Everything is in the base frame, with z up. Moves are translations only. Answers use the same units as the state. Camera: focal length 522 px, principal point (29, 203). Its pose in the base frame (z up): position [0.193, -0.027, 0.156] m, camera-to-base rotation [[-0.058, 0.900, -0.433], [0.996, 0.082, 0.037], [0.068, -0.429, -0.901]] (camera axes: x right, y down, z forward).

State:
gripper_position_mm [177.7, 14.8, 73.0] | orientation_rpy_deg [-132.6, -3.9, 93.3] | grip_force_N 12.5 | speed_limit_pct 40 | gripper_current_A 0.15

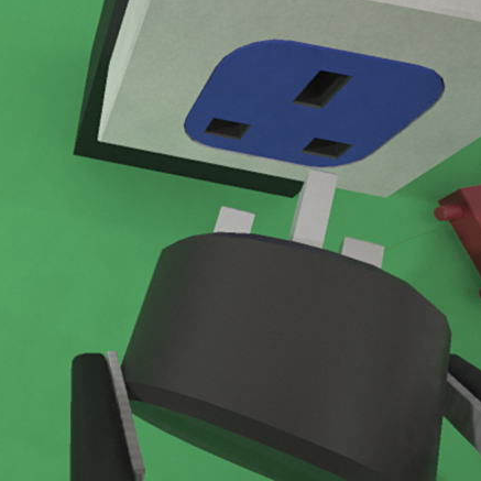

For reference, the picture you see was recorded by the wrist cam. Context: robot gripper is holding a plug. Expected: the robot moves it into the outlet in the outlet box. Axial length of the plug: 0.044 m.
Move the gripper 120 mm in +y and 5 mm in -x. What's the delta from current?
[-5.0, 120.0, 0.0]
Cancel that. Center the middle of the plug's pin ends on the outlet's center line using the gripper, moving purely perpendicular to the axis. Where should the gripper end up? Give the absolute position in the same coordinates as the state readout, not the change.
[177.9, 16.1, 69.4]
